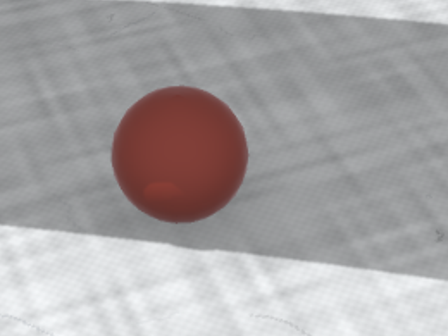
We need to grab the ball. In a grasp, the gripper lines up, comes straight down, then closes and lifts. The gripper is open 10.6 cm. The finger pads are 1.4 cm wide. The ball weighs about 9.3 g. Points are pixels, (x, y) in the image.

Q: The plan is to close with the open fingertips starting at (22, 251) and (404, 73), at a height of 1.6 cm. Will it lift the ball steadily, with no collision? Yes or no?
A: Yes
